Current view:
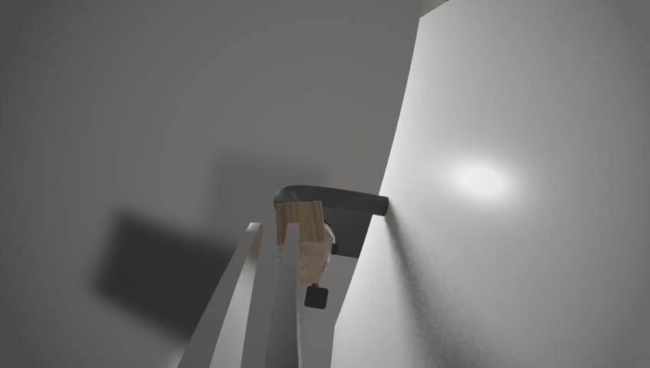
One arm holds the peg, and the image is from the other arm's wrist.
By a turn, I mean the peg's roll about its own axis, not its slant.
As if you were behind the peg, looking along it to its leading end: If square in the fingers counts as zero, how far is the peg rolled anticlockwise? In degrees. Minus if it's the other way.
-16

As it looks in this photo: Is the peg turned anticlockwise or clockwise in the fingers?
Anticlockwise

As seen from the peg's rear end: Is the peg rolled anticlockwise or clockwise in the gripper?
Clockwise

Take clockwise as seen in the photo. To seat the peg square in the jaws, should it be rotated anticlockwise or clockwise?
Clockwise
